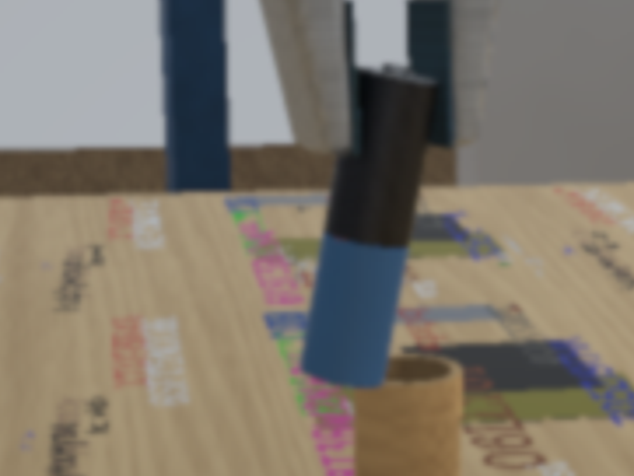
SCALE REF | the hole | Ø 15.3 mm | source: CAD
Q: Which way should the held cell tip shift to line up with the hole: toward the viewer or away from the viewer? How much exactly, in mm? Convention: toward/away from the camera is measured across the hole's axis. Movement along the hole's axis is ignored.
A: away, 9.4 mm

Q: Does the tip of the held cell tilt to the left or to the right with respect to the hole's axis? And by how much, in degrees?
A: left, 11 degrees

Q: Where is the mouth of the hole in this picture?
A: (407, 369)

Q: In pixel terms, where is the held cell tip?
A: (340, 377)

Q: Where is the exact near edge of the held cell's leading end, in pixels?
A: (340, 387)

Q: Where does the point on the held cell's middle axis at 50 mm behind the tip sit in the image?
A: (396, 74)

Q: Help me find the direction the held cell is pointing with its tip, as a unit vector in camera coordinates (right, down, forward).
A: [-0.19, 0.94, 0.27]

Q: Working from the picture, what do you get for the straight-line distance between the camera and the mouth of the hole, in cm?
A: 30.4 cm

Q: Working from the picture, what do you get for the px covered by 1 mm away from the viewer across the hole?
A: 1.7

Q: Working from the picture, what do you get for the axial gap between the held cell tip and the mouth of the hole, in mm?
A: 1.4 mm

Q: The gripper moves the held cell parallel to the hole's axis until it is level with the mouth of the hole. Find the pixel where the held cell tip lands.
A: (341, 385)
